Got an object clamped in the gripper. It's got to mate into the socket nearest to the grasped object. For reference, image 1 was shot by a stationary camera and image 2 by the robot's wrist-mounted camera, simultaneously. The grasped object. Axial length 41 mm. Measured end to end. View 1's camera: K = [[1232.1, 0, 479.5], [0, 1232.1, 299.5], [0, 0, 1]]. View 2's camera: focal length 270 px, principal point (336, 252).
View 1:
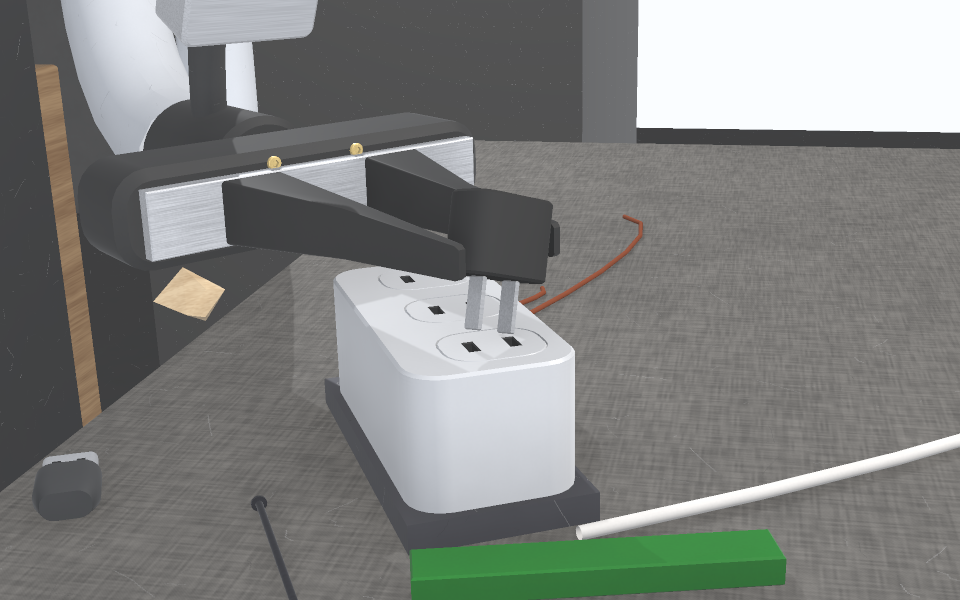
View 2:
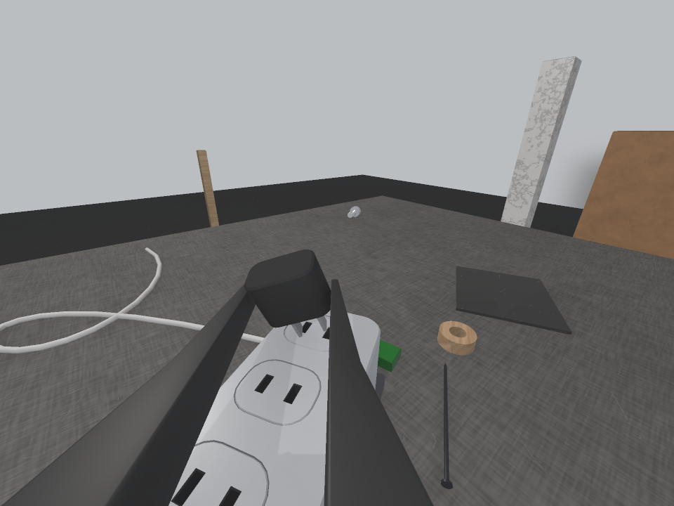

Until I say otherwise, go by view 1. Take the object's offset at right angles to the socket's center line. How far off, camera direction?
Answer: 3.2 mm too far from the camera.

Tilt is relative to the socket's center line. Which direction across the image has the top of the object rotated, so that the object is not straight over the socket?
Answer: Right

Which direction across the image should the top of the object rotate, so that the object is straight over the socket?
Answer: Left

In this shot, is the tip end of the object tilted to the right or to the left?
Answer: It's tilted to the left.

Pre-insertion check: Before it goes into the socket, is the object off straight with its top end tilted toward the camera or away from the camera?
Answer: Its top end is tilted 20.2° away from the camera.
